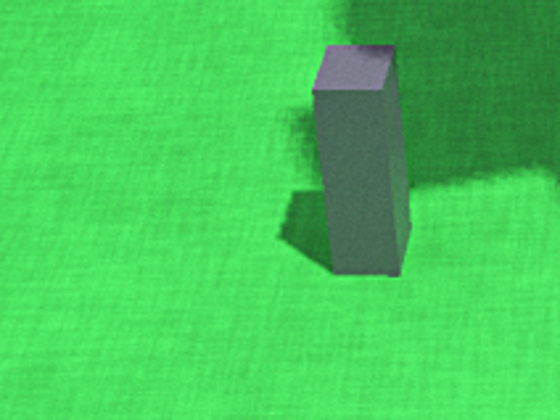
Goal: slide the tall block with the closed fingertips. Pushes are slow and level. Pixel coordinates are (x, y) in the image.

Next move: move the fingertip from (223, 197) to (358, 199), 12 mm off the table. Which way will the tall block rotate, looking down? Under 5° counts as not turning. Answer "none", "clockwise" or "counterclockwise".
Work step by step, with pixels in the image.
In the image, it goes mostly right.
The center of mass is at (364, 161). Projected to the push's height, it's at (370, 219).
The push's line passes above the center of mass.
Pushing right, above the center of mass, turns it clockwise.
Answer: clockwise
